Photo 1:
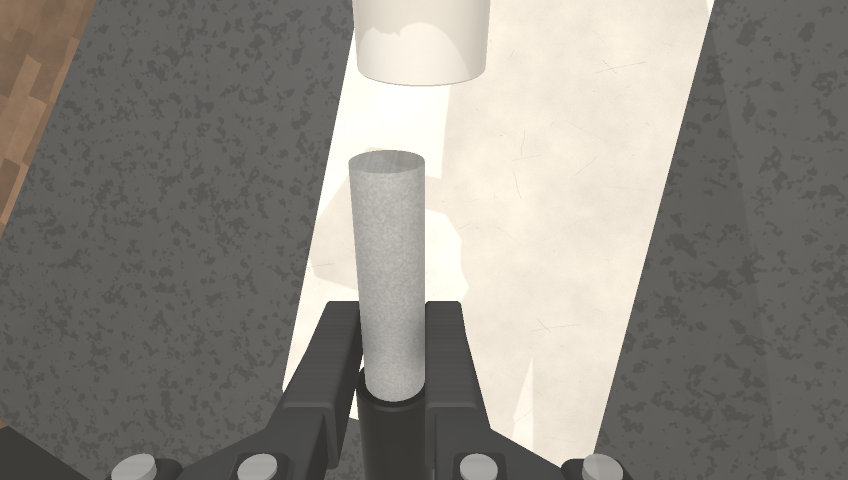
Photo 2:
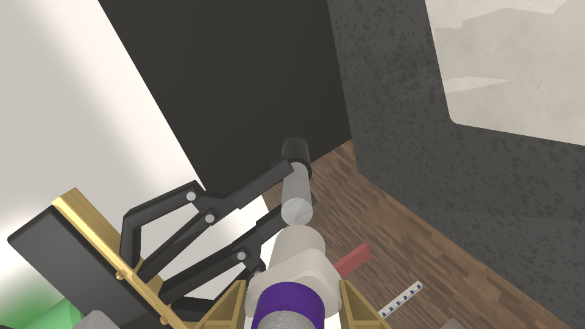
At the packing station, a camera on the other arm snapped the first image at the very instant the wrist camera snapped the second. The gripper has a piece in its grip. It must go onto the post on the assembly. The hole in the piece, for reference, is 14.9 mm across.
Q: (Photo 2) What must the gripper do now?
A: Tilt the piece's back end 6 degrees to the right and 4 degrees toward the viewer, pivoting on its leading end. Move the piece 1 mm to the left and 7 mm toward the viewer. Then slide it straight on.
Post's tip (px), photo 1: (386, 160)
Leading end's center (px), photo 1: (421, 68)
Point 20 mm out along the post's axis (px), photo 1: (382, 42)
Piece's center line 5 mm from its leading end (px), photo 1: (421, 34)
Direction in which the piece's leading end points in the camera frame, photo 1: [0.00, 0.82, 0.57]
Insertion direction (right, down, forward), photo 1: [0.00, 0.89, 0.46]
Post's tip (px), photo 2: (296, 212)
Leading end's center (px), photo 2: (299, 246)
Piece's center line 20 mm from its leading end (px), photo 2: (295, 279)
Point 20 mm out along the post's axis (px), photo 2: (297, 234)
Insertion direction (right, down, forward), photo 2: [0.00, -0.30, 0.95]
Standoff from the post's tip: 16 mm
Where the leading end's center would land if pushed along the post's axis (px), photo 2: (299, 227)
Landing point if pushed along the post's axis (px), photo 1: (421, 166)
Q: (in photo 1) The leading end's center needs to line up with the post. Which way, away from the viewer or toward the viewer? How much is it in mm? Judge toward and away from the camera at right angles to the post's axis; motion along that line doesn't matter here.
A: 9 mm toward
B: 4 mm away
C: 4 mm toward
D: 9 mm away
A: B
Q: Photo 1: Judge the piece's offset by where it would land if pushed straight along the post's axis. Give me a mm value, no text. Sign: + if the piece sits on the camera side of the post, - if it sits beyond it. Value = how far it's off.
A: 4
